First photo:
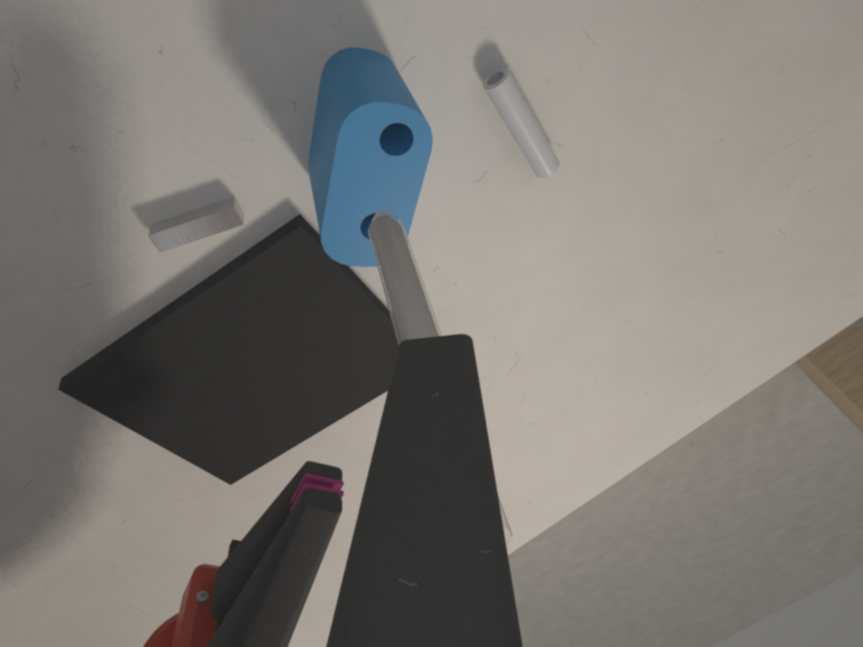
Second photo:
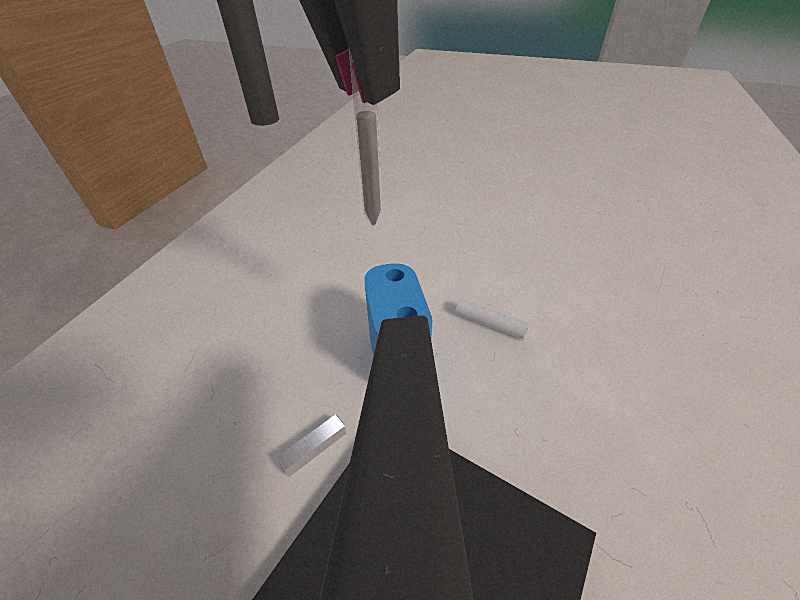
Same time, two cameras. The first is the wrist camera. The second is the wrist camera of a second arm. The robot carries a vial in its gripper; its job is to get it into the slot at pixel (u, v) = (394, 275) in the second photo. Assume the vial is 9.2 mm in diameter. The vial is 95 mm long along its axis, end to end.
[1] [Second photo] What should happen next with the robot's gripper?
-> Shift the vial 10.1 mm right and 6.6 mm away from the camera. Then push it straight in.
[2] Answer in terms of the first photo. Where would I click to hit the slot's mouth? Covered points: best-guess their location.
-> (396, 139)
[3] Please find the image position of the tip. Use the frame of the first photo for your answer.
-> (380, 213)
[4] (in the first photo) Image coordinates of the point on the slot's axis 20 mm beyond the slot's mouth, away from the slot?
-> (409, 168)
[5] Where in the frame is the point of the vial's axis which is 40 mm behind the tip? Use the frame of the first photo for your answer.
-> (411, 310)
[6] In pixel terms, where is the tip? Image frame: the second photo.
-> (373, 225)
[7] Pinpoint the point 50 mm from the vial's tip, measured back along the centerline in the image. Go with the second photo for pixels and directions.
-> (366, 122)
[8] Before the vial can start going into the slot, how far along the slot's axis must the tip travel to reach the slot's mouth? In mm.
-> 39.1 mm
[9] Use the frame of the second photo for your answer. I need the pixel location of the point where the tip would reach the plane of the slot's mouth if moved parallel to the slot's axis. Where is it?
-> (377, 283)
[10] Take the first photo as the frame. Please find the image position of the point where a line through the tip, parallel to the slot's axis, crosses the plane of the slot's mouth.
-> (359, 149)
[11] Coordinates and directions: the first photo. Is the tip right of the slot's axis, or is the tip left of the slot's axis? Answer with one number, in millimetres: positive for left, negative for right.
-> 11.9
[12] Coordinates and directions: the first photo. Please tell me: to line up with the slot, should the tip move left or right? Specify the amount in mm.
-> Right, 11.9 mm
